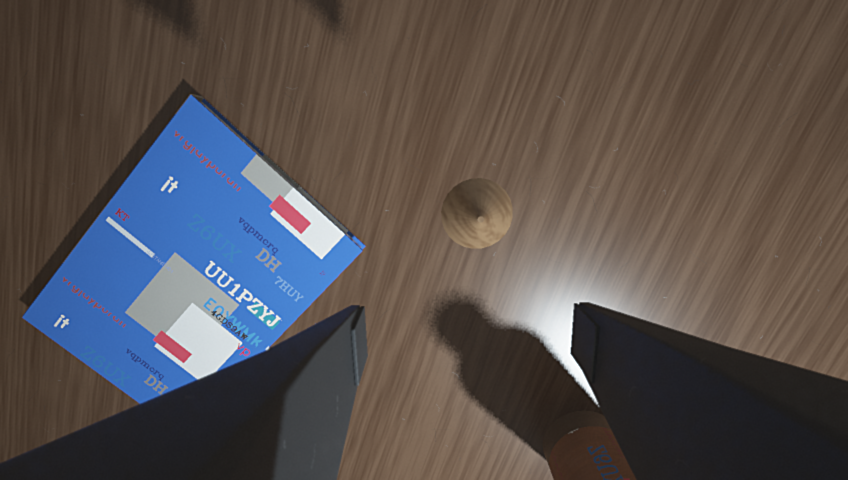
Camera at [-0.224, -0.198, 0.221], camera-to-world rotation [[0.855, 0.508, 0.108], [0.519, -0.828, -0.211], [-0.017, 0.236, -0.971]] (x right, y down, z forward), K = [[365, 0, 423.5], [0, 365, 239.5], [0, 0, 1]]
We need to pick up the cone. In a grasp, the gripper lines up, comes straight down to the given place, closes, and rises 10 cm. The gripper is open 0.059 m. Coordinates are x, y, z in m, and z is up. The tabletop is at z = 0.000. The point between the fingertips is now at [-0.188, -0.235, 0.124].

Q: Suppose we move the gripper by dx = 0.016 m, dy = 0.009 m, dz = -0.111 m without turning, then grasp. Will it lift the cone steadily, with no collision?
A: No

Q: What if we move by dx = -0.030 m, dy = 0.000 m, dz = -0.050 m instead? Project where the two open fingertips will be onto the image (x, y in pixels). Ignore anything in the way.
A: [324, 238] and [467, 236]

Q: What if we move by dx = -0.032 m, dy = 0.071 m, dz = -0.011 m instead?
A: [397, 50] and [618, 44]

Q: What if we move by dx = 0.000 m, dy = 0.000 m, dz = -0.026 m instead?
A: [378, 296] and [543, 293]

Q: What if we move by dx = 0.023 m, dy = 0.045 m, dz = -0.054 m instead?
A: [490, 210] and [634, 208]

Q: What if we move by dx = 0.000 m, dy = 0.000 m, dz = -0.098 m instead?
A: [396, 246] and [504, 244]

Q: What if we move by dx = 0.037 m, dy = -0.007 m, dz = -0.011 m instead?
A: [458, 384] and [636, 383]

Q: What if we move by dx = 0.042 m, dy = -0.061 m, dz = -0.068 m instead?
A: [401, 398] and [515, 397]

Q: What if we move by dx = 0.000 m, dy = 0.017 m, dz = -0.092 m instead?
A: [412, 221] and [525, 219]
